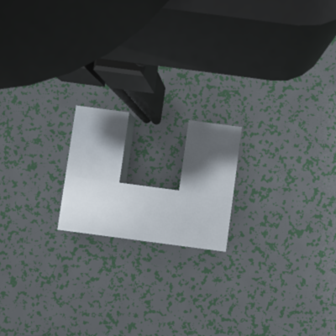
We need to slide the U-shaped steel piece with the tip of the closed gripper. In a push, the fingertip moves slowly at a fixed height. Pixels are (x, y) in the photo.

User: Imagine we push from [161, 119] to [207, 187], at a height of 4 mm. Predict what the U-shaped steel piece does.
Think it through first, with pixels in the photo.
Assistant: In the photo, it goes mostly down.
The center of mass is at [151, 185].
The push's line passes right of the center of mass.
Pushing down, right of the center of mass, turns it clockwise.
Answer: It slides, and turns clockwise by about 25° (seen from above).
